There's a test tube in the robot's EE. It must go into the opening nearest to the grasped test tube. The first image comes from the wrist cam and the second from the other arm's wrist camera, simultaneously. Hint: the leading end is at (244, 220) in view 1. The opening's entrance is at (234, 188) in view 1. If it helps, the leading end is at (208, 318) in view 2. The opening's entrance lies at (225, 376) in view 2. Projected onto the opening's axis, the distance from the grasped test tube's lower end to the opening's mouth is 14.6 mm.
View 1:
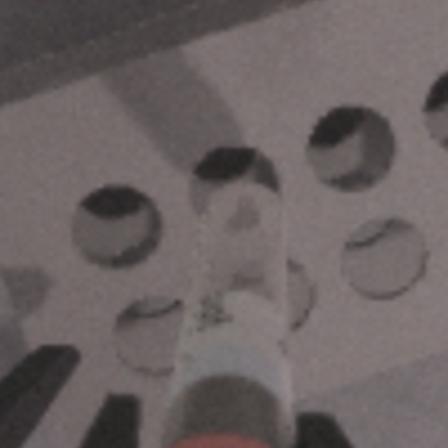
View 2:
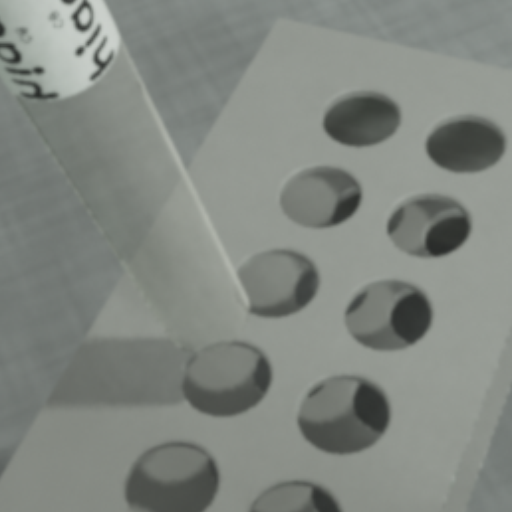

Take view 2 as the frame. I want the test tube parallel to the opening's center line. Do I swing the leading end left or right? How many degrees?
8° left
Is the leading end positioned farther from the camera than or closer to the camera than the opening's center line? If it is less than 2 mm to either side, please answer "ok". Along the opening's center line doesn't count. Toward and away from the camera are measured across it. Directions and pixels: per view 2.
ok
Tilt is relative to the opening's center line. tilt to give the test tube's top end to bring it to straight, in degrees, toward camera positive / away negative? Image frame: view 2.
-2°
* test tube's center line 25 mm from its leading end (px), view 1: (240, 275)
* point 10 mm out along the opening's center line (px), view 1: (242, 209)
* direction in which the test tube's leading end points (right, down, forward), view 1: [0.05, -0.27, 0.96]
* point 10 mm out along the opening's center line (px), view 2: (214, 336)
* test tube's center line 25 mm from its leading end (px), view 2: (144, 203)
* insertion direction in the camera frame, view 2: [0.05, 0.51, 0.86]
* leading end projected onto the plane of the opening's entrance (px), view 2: (225, 377)
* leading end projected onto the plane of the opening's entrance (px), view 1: (233, 189)
